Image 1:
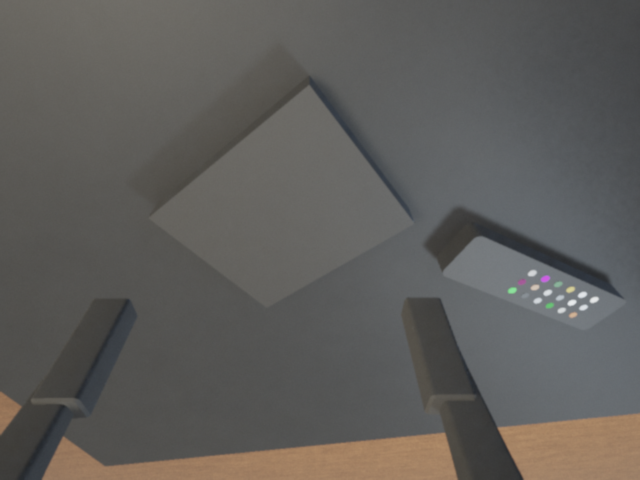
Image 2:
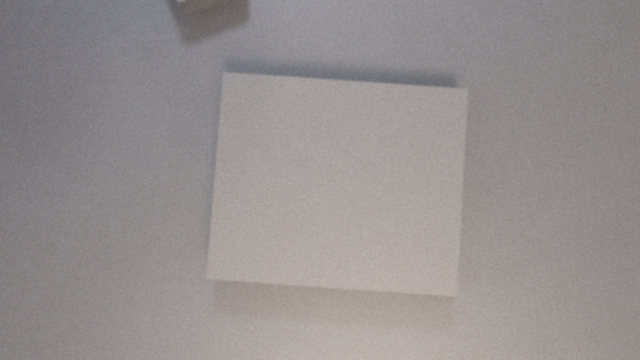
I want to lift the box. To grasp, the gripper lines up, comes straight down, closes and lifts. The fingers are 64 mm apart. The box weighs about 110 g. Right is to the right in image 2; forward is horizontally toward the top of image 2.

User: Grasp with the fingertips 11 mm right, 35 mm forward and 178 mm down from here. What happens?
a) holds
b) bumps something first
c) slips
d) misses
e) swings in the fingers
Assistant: b
